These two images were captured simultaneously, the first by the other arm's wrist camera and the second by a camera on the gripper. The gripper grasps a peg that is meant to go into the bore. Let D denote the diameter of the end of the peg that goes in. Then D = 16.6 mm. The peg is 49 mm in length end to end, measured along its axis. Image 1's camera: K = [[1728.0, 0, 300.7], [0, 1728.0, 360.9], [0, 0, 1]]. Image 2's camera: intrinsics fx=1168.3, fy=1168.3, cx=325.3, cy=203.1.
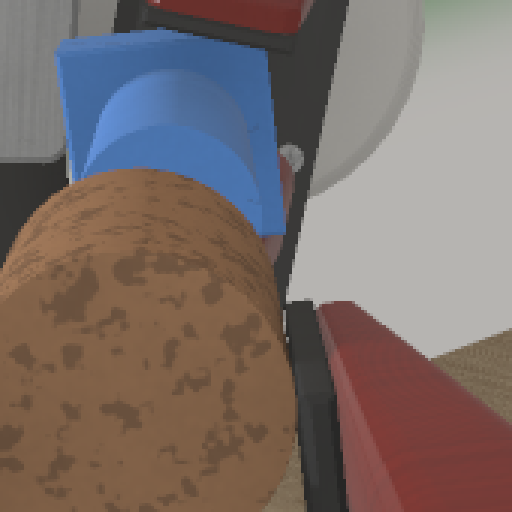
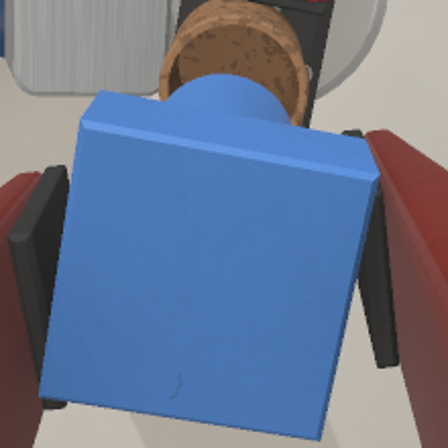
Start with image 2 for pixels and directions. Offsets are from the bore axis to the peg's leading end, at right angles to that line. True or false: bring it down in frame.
False

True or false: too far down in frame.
True

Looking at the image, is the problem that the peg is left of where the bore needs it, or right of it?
It's left of it.

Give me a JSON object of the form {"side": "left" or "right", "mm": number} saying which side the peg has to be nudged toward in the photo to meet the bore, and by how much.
{"side": "right", "mm": 1}
